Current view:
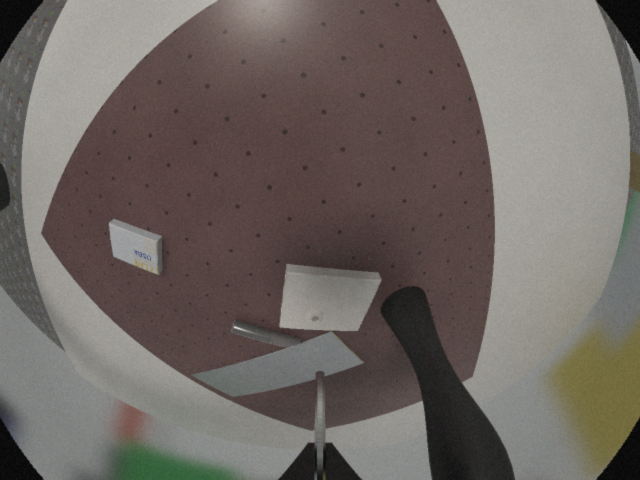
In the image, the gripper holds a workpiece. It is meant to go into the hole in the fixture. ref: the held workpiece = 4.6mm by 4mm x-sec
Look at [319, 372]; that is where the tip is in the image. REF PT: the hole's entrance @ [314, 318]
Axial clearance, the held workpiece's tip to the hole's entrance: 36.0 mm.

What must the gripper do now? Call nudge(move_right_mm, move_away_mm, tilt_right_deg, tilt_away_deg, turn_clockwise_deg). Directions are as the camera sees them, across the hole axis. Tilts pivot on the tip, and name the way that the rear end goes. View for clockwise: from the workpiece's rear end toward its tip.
nudge(0.0, 0.2, 5, -2, 11)
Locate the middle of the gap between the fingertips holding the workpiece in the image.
[319, 447]
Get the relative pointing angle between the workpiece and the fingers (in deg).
33
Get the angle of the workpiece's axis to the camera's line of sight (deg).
66
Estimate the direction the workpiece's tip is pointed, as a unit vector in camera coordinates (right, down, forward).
[0.00, -0.54, 0.84]
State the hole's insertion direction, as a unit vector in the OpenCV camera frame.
[-0.08, -0.51, 0.86]
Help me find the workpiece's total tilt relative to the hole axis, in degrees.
5
